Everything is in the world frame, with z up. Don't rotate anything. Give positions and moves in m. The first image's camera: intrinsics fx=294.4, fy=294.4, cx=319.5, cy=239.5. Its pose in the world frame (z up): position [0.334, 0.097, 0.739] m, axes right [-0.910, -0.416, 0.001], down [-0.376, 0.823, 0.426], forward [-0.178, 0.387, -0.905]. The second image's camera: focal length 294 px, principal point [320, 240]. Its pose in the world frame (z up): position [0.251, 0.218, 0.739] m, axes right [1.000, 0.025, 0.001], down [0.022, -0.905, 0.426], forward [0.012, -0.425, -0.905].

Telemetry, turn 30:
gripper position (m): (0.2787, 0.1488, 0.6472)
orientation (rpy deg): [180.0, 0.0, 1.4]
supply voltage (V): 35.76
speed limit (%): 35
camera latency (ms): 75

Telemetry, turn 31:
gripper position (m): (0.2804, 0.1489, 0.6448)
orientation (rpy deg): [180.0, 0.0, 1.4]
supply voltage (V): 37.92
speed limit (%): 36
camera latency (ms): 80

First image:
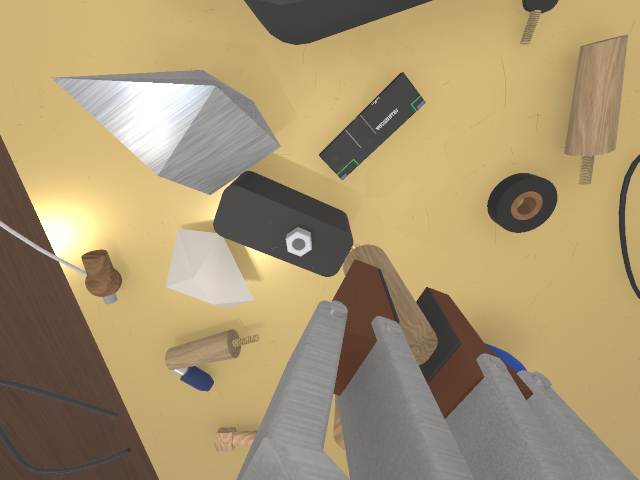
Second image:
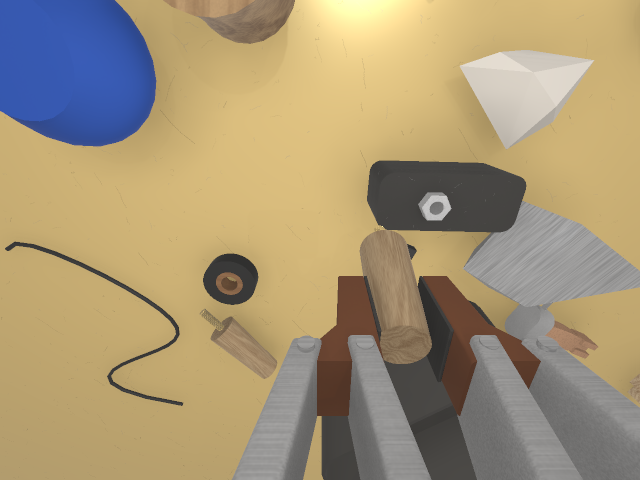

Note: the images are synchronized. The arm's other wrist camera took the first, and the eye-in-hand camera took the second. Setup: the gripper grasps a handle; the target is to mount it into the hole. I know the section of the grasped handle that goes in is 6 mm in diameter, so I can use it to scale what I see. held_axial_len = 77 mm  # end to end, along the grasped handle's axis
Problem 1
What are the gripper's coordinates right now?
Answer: (0.2804, 0.1489, 0.6448)

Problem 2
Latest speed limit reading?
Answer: 36%

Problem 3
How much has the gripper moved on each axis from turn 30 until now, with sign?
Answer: (0.0017, 0.0001, -0.0024)

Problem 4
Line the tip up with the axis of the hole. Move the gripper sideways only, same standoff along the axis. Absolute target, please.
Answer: (0.3102, 0.1611, 0.6448)

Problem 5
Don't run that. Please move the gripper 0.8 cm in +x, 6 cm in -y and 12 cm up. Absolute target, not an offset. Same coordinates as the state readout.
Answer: (0.2884, 0.0889, 0.7648)
